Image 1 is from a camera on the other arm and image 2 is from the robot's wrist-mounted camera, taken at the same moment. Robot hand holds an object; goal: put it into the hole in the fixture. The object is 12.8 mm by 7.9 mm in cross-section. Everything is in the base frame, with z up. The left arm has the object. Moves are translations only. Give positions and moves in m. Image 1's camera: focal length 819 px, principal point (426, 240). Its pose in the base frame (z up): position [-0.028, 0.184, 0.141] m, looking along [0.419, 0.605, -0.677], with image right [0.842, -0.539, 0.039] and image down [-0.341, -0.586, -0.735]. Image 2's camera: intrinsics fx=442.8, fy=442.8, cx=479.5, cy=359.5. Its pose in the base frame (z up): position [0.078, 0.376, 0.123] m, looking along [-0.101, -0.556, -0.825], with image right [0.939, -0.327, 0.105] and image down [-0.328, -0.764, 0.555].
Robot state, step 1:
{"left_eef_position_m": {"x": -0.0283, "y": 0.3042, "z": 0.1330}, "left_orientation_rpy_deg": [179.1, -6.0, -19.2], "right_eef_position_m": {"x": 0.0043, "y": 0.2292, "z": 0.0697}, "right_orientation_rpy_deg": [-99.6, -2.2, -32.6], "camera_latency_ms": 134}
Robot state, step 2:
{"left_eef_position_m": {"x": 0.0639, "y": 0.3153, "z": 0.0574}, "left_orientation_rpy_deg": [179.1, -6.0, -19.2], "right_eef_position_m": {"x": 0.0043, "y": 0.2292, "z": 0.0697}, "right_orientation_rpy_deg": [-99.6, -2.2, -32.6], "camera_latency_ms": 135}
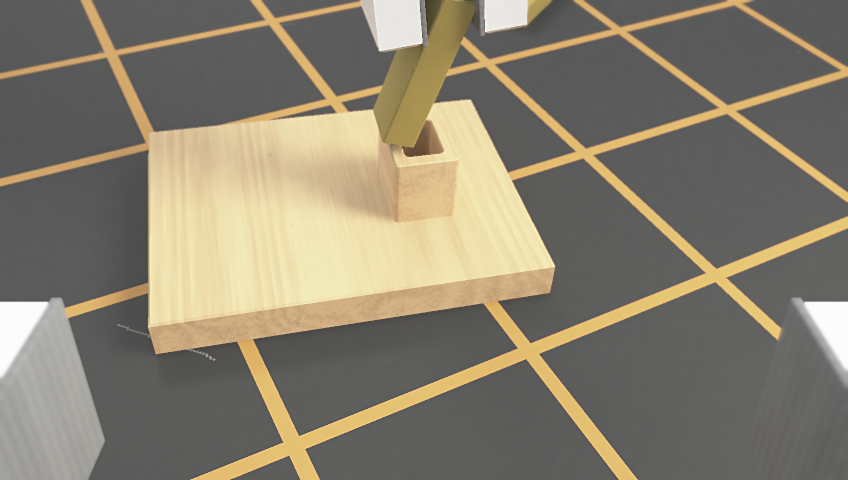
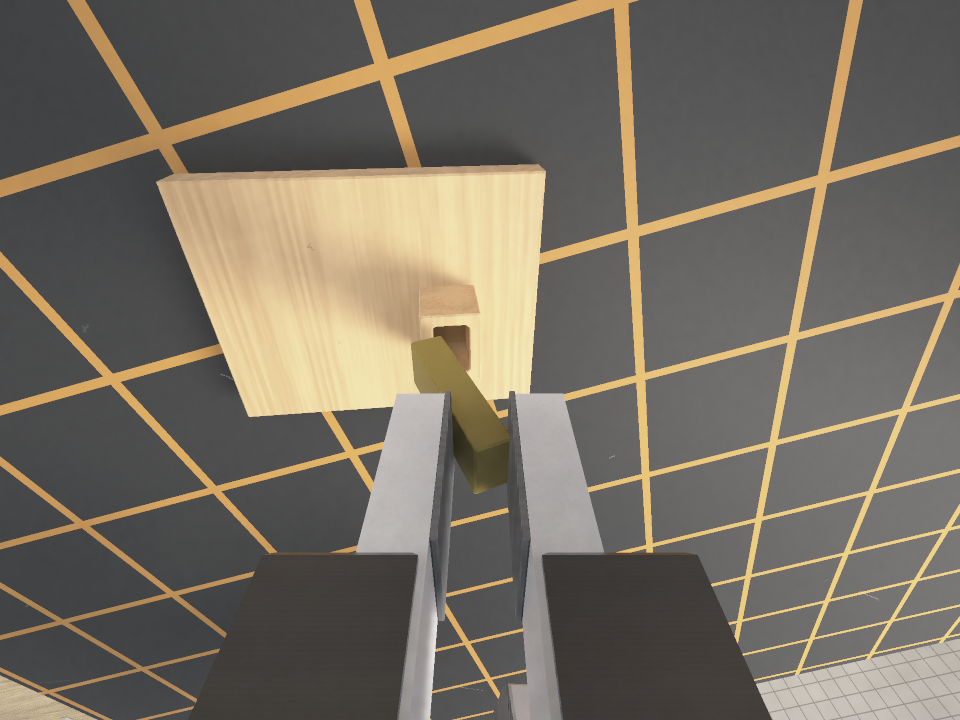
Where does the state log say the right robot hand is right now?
{"x": 0.0043, "y": 0.2292, "z": 0.0697}
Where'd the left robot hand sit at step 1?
{"x": -0.0283, "y": 0.3042, "z": 0.1330}
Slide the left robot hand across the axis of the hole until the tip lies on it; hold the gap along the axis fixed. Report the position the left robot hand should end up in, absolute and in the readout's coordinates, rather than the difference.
{"x": 0.0699, "y": 0.3135, "z": 0.0574}
